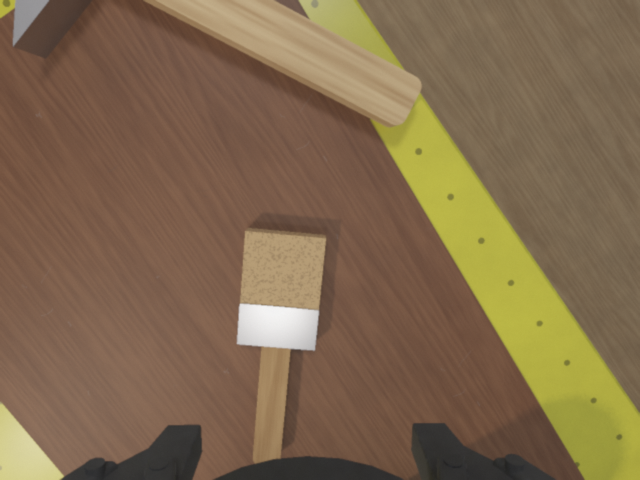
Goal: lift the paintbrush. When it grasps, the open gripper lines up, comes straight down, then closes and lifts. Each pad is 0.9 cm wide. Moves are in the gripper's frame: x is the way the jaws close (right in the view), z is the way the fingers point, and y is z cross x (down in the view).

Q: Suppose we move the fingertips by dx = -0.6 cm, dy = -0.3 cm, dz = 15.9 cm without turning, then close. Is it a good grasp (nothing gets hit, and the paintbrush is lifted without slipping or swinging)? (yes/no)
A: no
